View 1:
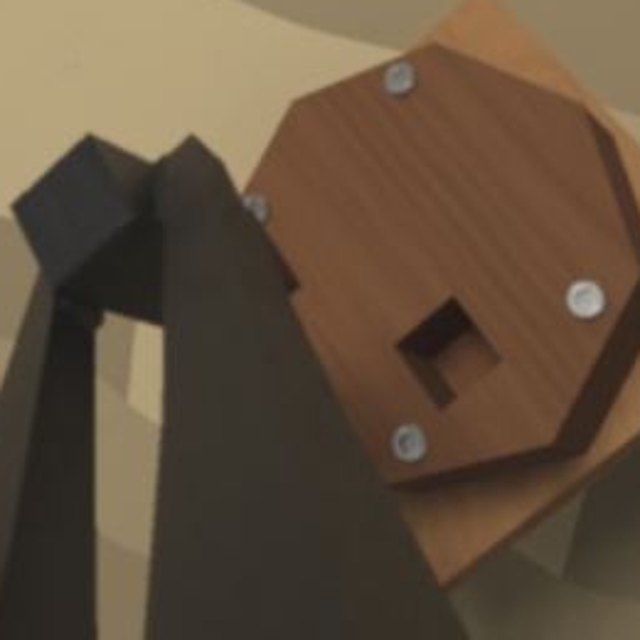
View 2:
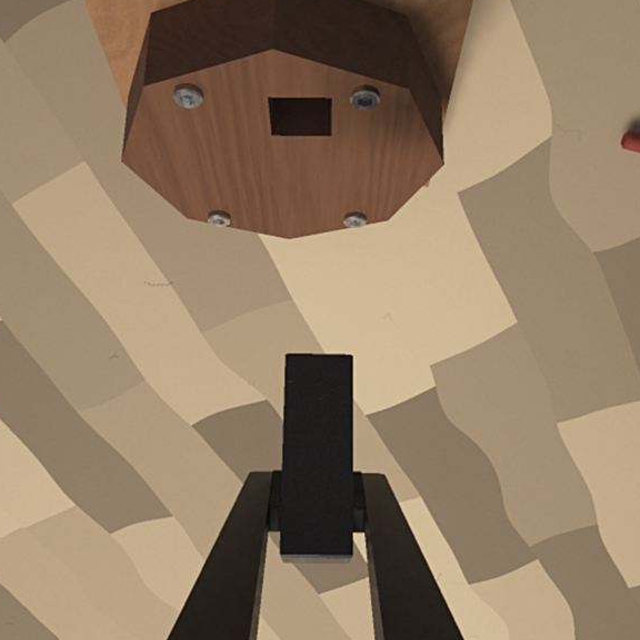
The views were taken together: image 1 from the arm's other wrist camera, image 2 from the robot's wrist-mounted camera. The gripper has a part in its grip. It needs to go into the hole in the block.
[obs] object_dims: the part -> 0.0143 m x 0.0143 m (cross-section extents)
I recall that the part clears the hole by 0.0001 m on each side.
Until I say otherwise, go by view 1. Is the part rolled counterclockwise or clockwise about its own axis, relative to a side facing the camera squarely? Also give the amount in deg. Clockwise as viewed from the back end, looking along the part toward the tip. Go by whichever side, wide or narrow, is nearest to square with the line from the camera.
33.2 degrees clockwise
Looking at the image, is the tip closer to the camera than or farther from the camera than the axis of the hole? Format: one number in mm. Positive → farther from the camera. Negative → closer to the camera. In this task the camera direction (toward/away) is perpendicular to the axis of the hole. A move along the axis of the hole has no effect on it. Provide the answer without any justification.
8.0
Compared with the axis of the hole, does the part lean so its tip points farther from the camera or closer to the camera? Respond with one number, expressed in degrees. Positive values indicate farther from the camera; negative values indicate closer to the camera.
0.0
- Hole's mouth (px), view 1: (446, 352)
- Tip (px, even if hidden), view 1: (242, 279)
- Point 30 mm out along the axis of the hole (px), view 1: (375, 324)
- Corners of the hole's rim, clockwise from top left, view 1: (393, 345), (453, 294), (503, 360), (440, 412)
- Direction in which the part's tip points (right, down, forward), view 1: [0.56, 0.34, 0.76]
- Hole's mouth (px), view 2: (300, 117)
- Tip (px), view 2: (318, 363)
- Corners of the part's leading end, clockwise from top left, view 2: (287, 353), (350, 354), (347, 373), (289, 372)
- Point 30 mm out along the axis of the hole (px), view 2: (297, 231)
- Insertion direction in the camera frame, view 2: [0.01, -0.95, 0.31]
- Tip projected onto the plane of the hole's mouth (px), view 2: (322, 133)
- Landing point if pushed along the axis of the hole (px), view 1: (405, 342)
